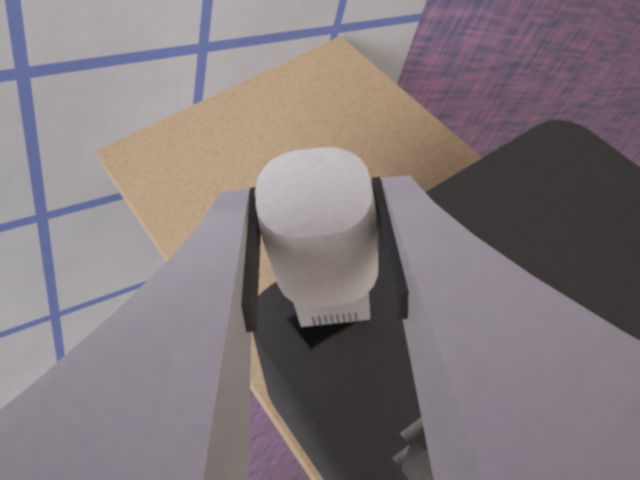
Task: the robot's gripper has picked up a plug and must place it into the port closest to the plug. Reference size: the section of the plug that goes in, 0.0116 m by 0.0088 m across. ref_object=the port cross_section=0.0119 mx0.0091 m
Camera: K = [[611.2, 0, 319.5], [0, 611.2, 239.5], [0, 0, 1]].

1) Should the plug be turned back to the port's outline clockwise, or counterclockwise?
counterclockwise

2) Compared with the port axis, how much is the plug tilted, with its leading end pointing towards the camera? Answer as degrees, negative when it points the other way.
-5

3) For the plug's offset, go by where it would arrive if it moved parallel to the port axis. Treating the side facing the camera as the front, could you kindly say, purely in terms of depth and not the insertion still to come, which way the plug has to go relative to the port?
Toward the front

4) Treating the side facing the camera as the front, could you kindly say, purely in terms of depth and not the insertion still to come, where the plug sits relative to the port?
Behind it

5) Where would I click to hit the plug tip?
(334, 305)

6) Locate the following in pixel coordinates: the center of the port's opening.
(328, 315)

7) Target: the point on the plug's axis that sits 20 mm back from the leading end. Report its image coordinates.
(323, 249)

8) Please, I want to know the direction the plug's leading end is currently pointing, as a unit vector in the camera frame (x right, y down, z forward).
[0.09, 0.49, 0.87]

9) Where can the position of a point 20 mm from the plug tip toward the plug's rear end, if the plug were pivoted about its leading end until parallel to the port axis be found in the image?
(334, 238)

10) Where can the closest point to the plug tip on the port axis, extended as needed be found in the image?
(327, 309)

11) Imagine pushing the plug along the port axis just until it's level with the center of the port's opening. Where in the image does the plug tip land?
(334, 311)

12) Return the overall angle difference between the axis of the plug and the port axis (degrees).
7 degrees
